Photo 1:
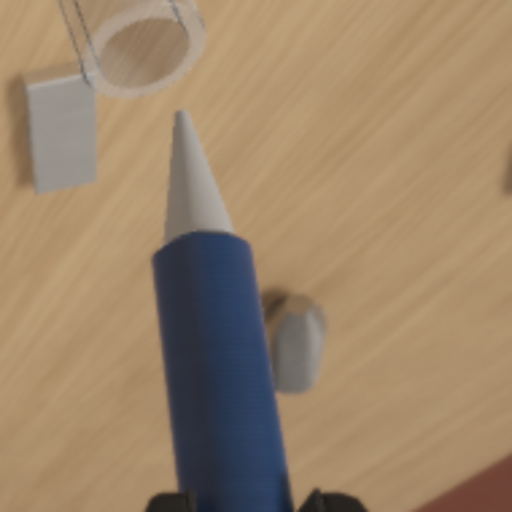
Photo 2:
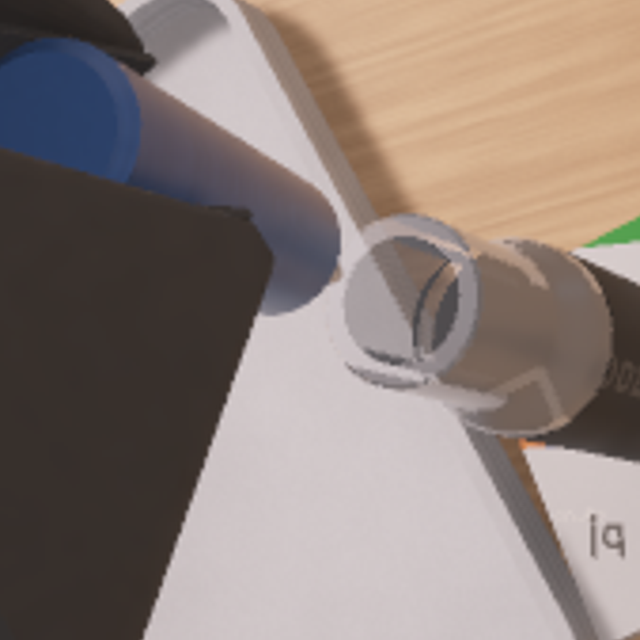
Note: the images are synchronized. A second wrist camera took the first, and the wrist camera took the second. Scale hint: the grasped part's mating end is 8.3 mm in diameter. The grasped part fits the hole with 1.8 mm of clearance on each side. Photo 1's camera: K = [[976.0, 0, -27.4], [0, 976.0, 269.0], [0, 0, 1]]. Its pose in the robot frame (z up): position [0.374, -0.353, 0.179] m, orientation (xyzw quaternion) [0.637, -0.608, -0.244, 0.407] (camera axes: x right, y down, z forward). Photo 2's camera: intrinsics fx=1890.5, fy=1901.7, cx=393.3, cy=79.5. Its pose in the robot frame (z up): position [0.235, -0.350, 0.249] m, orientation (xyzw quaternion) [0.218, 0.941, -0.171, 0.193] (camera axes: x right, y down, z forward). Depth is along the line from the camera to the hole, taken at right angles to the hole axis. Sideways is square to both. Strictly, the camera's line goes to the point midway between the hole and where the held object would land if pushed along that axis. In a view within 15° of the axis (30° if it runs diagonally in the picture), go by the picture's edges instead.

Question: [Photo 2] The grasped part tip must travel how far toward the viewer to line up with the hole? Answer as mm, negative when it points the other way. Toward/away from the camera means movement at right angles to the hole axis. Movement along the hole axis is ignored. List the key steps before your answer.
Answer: Photo 2: tip at (333, 273), hole at (400, 299)
Photo 1: tip at (181, 113), hole at (143, 54)
Let g be the gap along the axis, d the offset away from photo 2's camera, and s the offset downward in photo 2
s ≈ -0.4 mm
In photo 2 it looks 6.2 mm out along the axis: 0.46 g + 0.89 d = 6.2
In photo 1 it looks 8.2 mm out along the axis: 0.74 g - 0.18 d - 0.65 s = 8.2
Solving: g = 11.0 mm, d = 1.3 mm
Final answer: +1.3
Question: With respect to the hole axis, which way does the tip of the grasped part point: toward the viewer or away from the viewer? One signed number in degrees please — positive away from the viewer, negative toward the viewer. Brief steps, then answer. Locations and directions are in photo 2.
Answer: If it were straight, the grasped part would be seen about 29° from end-on
It's seen about 16° from end-on
Its rear end leans 29 - 16 = 13° toward the viewer, so its tip points away from the viewer
Final answer: +13
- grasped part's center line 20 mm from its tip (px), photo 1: (202, 267)
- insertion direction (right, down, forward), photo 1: [-0.18, -0.81, 0.55]
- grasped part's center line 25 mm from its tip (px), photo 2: (248, 232)
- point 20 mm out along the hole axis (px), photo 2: (294, 266)
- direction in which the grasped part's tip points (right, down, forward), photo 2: [0.22, 0.22, 0.95]
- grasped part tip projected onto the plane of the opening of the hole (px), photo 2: (389, 291)
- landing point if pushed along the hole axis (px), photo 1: (154, 49)
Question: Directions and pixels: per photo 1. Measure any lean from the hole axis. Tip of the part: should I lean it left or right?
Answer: Left.
